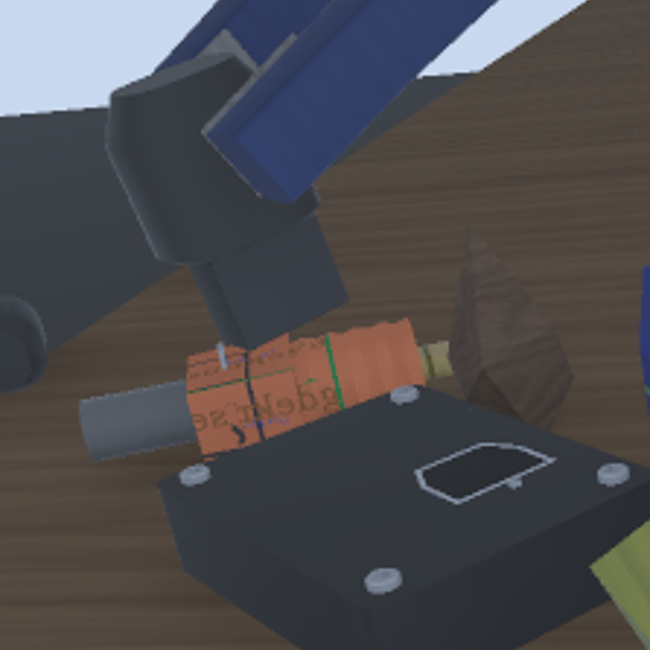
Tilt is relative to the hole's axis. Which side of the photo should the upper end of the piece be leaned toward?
The right.

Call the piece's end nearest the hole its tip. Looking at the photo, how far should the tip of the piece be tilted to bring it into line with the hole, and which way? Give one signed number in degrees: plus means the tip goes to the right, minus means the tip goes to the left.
-9°

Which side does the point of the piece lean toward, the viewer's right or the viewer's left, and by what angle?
The viewer's right, 9°

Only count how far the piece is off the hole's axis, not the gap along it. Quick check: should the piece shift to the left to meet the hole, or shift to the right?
It should shift to the right.

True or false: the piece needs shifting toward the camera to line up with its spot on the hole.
False
